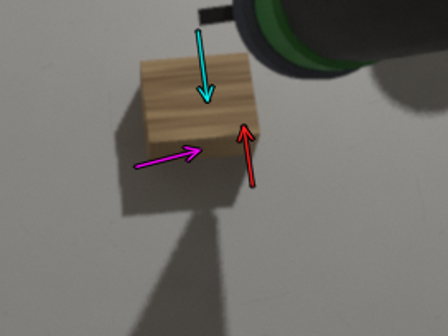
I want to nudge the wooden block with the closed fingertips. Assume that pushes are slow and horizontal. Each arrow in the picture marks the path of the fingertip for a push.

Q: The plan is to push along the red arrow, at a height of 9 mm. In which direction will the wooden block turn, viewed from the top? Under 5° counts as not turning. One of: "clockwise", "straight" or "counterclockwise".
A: counterclockwise
